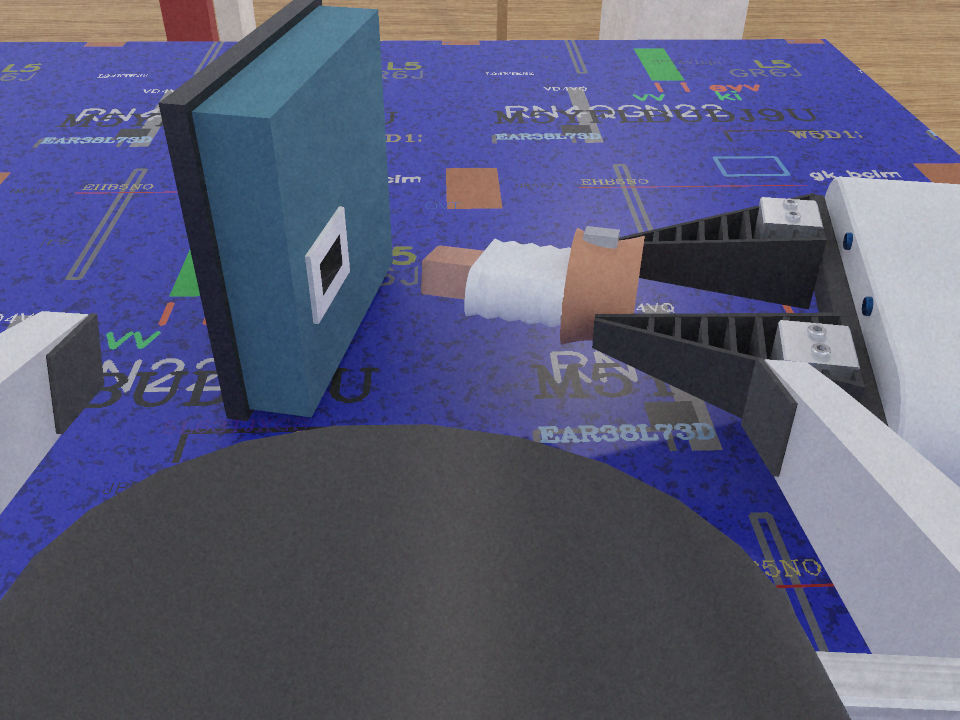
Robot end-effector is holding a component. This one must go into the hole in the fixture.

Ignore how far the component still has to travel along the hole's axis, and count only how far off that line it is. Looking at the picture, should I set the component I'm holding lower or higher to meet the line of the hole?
lower
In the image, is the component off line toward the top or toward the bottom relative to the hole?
Toward the top
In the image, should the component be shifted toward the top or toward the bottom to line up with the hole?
Toward the bottom
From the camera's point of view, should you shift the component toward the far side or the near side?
The near side
